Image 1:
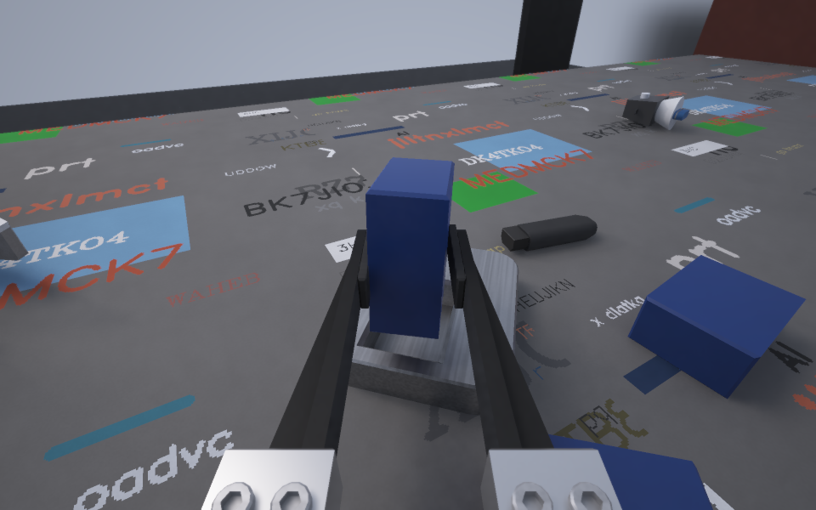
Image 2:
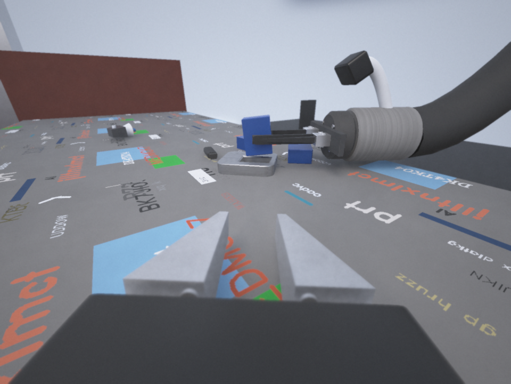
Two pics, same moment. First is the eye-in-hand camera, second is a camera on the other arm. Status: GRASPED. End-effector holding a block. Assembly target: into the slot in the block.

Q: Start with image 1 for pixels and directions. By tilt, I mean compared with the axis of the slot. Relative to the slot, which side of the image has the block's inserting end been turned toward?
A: Left

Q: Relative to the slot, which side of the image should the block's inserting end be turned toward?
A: Right

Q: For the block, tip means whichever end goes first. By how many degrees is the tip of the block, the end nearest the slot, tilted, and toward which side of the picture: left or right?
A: 1.6° to the left

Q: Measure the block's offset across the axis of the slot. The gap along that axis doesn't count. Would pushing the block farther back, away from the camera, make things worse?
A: No

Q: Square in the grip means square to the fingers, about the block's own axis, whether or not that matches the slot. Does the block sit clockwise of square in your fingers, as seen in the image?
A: Yes

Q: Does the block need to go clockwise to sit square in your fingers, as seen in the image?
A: No

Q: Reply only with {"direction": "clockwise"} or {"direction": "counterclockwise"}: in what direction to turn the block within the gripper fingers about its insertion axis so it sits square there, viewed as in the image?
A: {"direction": "counterclockwise"}

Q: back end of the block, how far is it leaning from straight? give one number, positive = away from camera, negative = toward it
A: +5.9°

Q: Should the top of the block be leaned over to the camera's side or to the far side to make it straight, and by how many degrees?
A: To the camera's side, 5.9 degrees.

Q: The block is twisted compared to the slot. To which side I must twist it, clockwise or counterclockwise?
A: Clockwise

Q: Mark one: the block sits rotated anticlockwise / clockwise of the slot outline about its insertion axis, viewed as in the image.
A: anticlockwise

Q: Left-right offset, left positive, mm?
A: 1 mm

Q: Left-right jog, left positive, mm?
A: -1 mm
